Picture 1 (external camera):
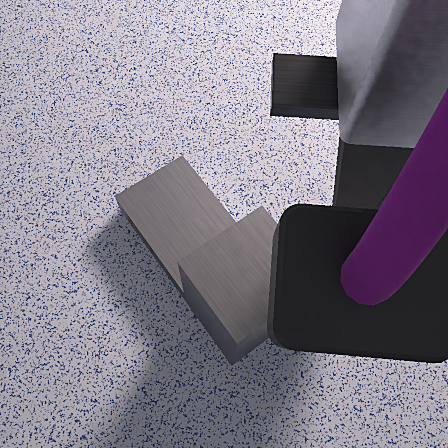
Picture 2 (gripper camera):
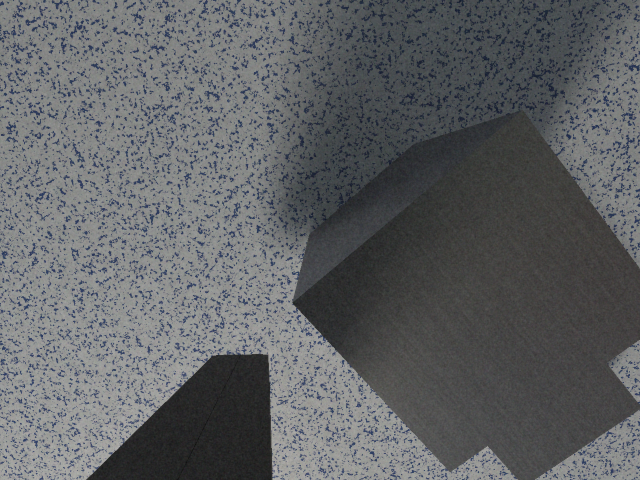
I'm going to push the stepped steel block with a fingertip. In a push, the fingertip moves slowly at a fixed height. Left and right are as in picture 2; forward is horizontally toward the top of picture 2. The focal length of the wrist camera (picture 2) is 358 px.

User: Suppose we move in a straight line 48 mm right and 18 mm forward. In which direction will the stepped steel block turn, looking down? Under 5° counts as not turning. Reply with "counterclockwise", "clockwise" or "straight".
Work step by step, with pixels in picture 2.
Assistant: The push goes from [242, 363] to [405, 309].
In picture 2, it goes mostly right.
The center of mass is at [455, 297]. Projected to the push's height, it's at [451, 293].
The push's line passes through the center of mass.
Pushing right, through the center of mass, slides it with almost no turn.
Answer: straight

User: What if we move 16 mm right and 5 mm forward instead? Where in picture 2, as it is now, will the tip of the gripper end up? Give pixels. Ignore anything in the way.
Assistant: [296, 347]
